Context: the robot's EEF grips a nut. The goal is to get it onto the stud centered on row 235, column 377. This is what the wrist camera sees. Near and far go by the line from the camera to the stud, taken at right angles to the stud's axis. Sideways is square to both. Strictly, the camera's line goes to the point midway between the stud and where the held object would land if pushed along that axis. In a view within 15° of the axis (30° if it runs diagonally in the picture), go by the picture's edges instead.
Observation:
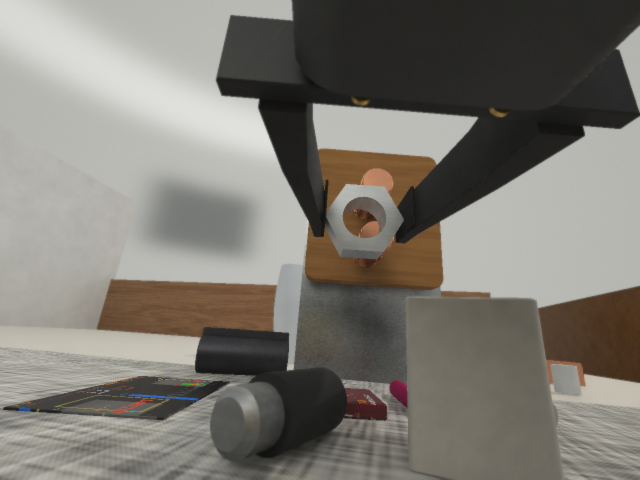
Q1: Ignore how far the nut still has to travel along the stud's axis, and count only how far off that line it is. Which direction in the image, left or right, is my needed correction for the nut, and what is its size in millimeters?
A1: Right, 13 mm
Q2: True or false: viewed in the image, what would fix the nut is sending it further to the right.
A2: True
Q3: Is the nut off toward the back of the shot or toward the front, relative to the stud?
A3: Toward the front
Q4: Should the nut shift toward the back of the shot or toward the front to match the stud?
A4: Toward the back
